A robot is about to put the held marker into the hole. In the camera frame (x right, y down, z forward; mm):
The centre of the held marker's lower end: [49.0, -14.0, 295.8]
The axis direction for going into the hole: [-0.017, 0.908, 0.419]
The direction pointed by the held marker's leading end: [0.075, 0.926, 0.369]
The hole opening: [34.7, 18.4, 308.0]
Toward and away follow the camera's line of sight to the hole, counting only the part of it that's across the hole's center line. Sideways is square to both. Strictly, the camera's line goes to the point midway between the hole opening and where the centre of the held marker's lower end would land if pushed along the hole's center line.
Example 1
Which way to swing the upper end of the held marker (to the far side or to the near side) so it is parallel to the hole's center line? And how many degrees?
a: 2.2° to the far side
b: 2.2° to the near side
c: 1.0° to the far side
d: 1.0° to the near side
b

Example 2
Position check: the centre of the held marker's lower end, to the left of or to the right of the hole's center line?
right

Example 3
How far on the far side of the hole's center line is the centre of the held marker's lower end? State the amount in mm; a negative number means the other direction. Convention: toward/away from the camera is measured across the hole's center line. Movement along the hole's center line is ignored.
5

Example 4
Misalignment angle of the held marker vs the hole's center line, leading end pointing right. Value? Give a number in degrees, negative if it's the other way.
5.7
